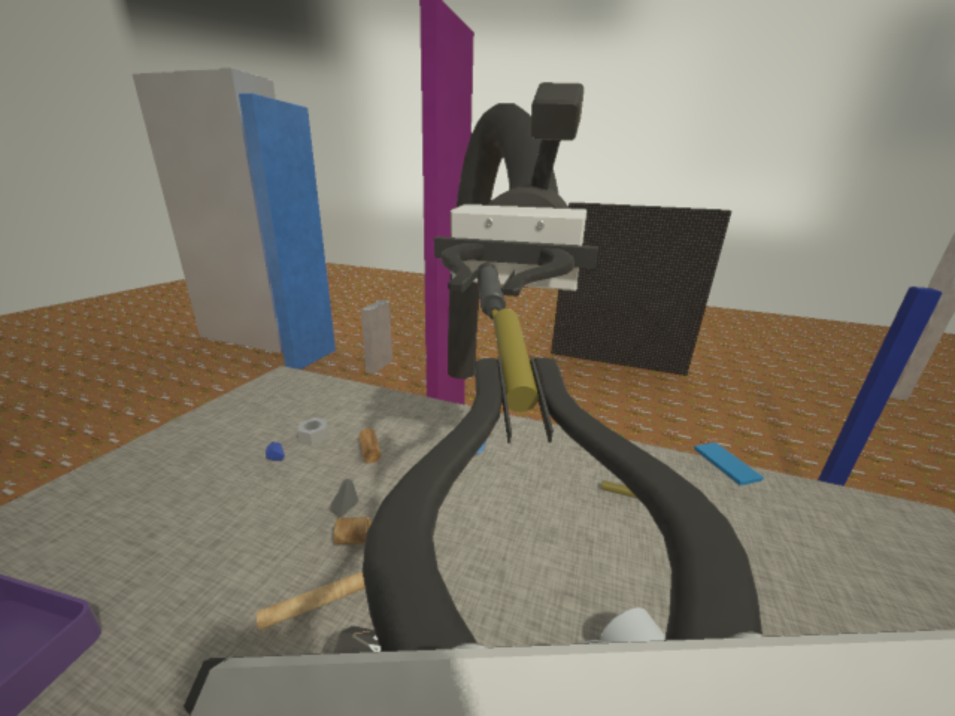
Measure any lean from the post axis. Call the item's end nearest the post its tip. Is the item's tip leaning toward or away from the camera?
It's leaning toward the camera.

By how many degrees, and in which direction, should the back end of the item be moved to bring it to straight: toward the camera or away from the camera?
6.7°, toward the camera

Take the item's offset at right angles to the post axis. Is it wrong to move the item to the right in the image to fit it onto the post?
Yes

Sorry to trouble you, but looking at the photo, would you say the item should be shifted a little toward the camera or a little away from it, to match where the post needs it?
away
